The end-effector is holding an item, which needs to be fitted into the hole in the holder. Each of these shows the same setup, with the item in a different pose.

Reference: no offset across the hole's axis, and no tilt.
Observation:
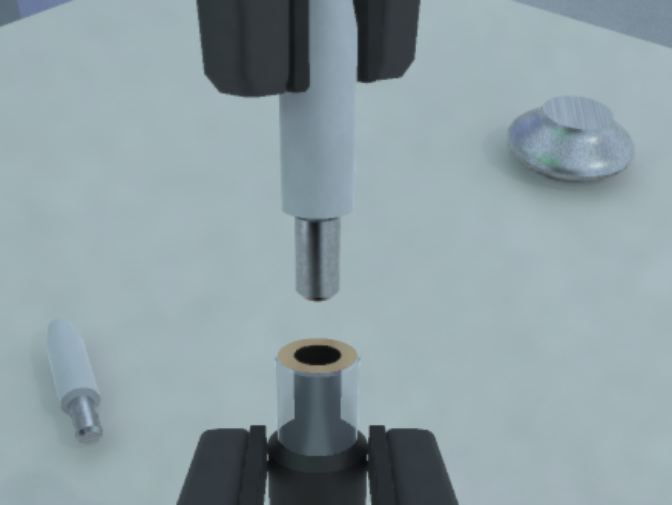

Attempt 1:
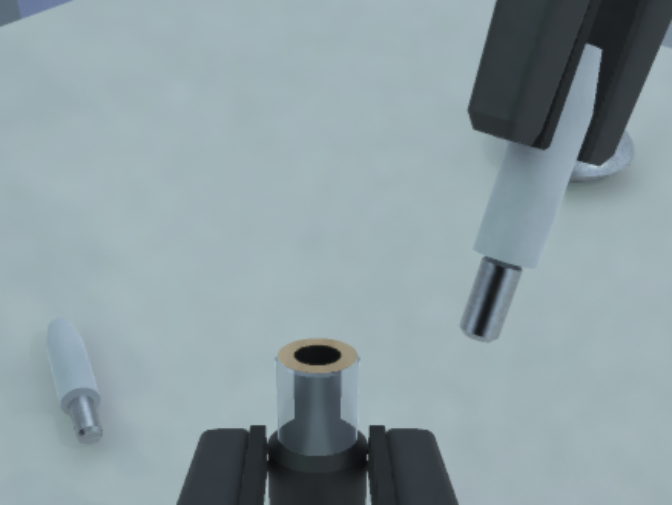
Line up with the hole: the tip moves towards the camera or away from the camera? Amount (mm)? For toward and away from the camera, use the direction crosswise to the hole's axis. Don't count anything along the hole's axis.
Towards, 6 mm
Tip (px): x=476, y=337
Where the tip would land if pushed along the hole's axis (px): x=476, y=342

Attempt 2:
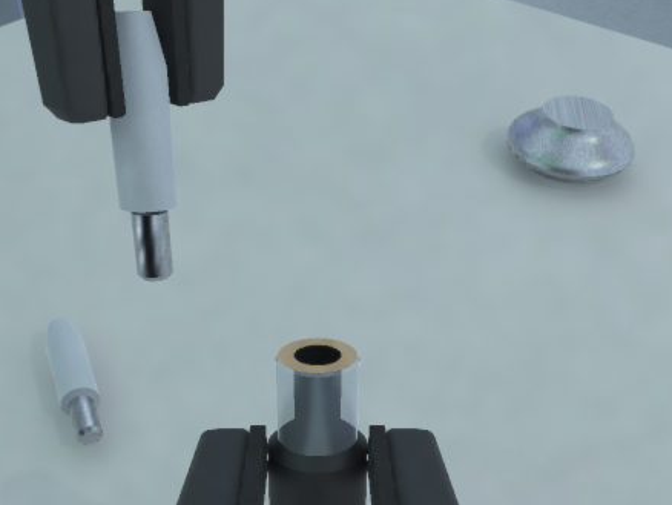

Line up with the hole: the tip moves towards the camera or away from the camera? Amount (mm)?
Towards, 26 mm
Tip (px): x=155, y=277
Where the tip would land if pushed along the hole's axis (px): x=156, y=288

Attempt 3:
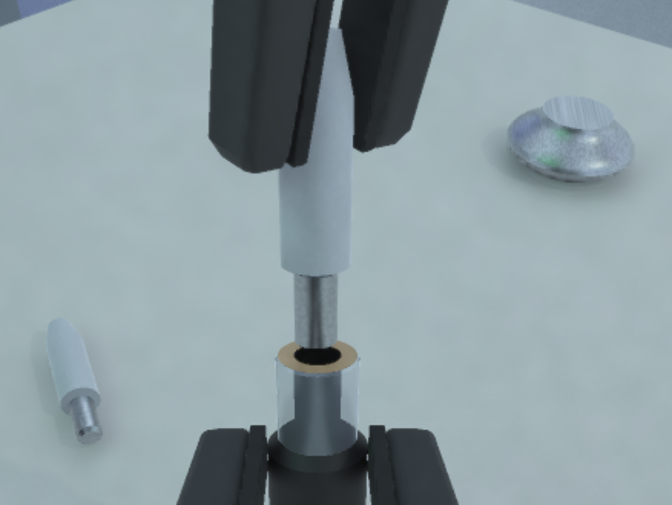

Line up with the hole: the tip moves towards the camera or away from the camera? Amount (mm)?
0 mm
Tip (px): x=316, y=345
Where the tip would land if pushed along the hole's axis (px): x=316, y=355

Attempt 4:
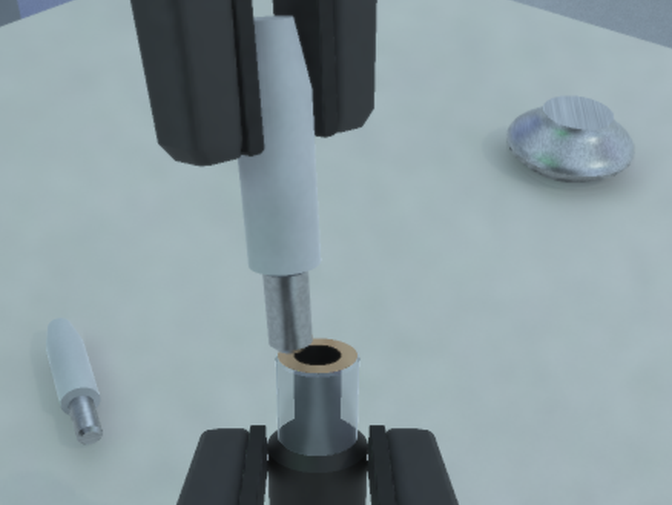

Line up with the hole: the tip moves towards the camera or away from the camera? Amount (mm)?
Away, 3 mm
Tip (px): x=291, y=346
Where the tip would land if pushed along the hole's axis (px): x=291, y=366

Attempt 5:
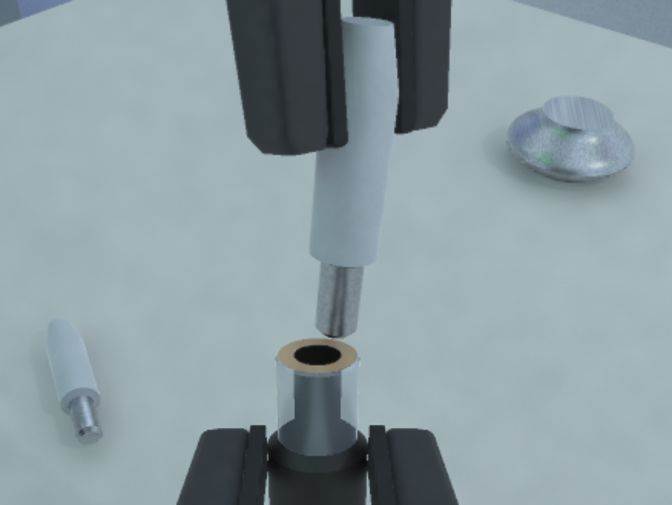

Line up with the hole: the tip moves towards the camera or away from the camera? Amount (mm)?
Towards, 2 mm
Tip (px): x=335, y=331
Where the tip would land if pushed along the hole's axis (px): x=335, y=348

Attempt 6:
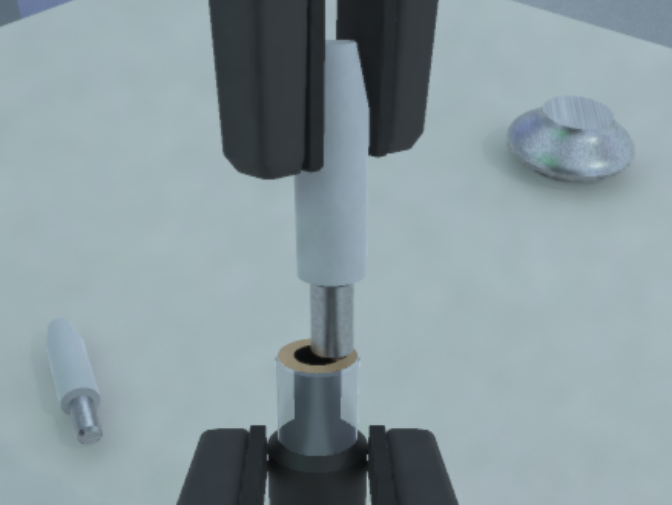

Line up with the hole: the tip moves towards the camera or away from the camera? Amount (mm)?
0 mm
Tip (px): x=332, y=354
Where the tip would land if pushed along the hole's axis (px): x=332, y=355

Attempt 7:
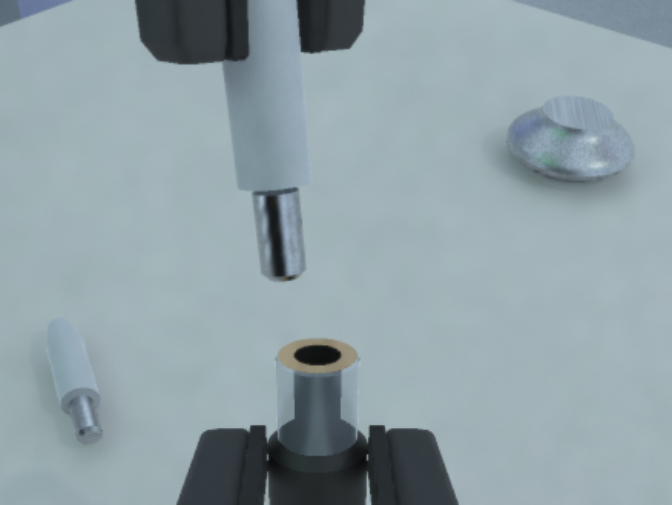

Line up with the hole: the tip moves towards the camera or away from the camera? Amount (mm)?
Away, 2 mm
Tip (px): x=284, y=277
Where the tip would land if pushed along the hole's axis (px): x=286, y=363
